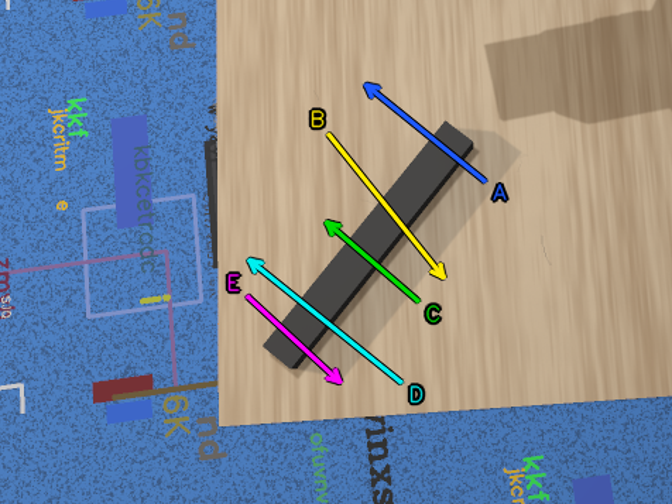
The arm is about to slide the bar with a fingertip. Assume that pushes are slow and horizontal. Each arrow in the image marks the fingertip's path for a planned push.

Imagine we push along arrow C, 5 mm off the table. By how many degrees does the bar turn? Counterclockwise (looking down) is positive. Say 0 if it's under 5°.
-36
